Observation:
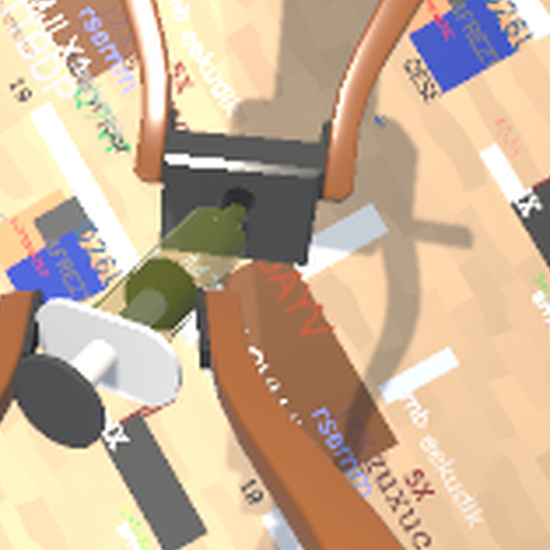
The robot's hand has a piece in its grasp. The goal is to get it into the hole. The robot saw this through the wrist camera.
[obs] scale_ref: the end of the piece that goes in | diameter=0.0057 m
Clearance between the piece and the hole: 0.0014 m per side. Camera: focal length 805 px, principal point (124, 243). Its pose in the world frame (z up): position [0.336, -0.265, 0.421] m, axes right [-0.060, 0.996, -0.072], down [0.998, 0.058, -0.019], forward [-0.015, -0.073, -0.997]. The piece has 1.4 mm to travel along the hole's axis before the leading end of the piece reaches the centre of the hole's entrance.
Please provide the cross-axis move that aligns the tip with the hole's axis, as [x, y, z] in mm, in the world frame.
[-1.3, -0.2, 0.8]
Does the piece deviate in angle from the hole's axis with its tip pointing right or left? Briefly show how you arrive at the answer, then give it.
Tip at (237, 213)
50 mm back along its center line: (128, 327)
If it were straight, that would be at (215, 347)
The difference has a component of 90.2 px left
At about 5.45 px/mm, that's 90.2 / 5.45 = 16.6 mm
Its rear end leans asin(16.6 / 50) = 19° that way, so its tip points right
Answer: right
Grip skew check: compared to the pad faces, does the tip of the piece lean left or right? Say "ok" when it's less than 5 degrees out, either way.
right
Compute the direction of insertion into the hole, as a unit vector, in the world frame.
[-0.54, 0.10, -0.83]
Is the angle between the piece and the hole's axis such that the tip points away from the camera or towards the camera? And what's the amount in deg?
towards, 2 degrees
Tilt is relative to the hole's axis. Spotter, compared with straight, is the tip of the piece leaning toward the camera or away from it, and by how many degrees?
Toward the camera, 2°
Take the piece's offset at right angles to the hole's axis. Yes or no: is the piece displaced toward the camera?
No
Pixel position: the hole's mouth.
(237, 204)
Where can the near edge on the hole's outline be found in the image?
(240, 188)
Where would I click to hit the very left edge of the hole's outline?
(219, 201)
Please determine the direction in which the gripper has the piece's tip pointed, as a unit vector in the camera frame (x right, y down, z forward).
[0.51, -0.46, 0.73]
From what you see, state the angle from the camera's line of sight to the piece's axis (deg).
36 degrees
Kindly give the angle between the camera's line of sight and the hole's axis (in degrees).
29 degrees
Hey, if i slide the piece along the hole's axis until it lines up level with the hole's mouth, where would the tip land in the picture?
(238, 210)
